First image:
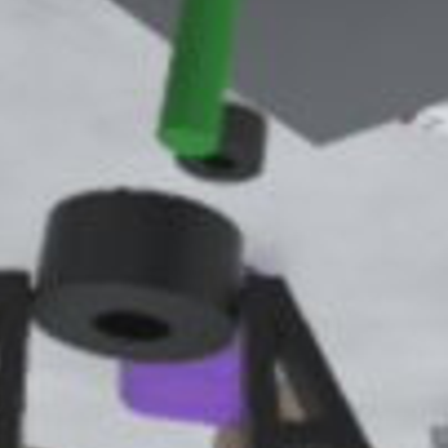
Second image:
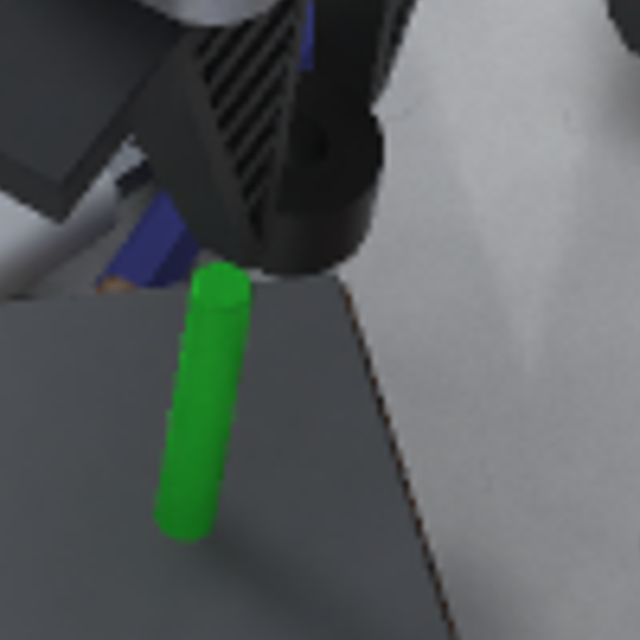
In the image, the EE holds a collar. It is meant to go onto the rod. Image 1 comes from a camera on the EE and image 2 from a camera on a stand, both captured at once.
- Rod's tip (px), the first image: [185, 142]
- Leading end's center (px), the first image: [145, 232]
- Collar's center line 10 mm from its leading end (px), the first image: [132, 324]
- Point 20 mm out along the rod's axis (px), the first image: [156, 314]
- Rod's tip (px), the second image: [223, 284]
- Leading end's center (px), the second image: [280, 204]
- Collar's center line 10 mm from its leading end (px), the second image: [291, 142]
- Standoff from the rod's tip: 13.0 mm
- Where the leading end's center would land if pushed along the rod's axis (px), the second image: [265, 288]
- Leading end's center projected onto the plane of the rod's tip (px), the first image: [165, 122]
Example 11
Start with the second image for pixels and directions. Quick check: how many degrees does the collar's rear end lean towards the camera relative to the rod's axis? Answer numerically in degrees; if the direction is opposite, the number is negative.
3
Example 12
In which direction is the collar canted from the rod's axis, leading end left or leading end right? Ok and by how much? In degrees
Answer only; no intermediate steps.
0°
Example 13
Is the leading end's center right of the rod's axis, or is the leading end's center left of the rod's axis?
Right
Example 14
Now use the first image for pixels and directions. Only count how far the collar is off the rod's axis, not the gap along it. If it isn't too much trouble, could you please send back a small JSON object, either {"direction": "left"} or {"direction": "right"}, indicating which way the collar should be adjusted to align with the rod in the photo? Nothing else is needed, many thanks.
{"direction": "right"}
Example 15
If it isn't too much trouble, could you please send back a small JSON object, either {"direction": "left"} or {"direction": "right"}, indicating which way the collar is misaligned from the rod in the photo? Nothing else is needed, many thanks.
{"direction": "left"}
